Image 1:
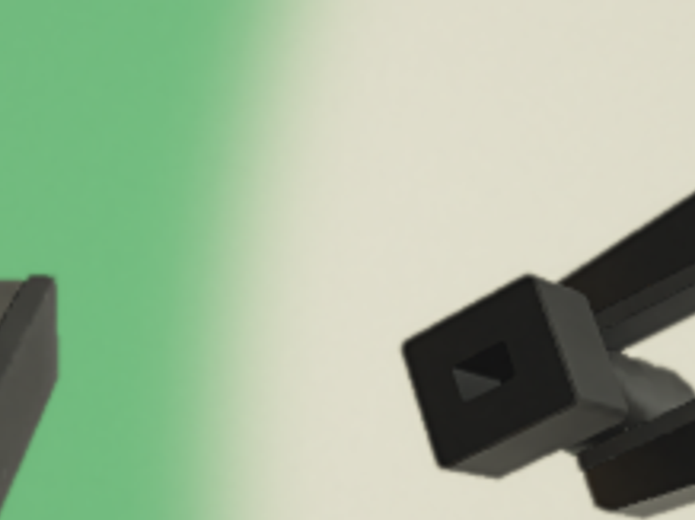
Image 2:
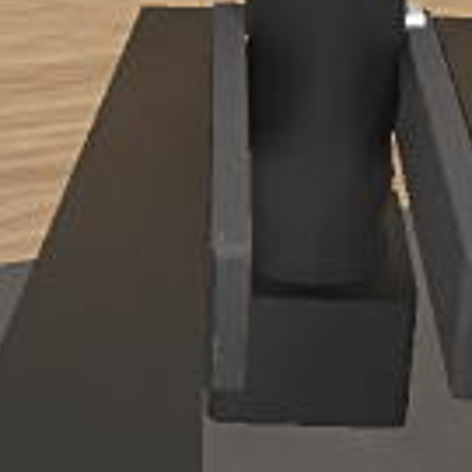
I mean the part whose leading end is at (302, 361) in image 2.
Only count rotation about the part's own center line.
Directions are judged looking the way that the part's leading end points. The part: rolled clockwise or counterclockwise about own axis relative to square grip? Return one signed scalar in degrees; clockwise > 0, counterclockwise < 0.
0
